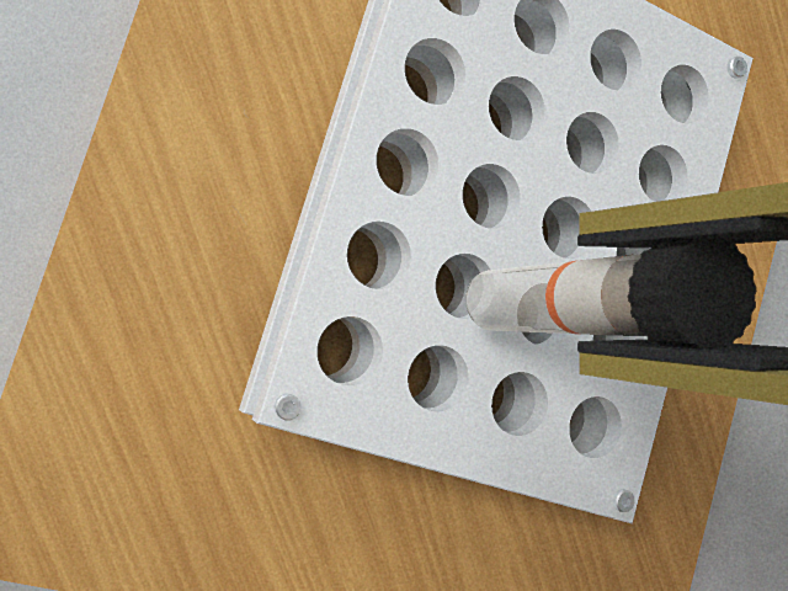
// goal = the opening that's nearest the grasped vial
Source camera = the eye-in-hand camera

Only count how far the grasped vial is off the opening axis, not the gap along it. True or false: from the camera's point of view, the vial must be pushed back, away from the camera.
False
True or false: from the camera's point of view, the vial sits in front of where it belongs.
False
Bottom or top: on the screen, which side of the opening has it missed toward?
bottom
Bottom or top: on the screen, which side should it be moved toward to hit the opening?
top
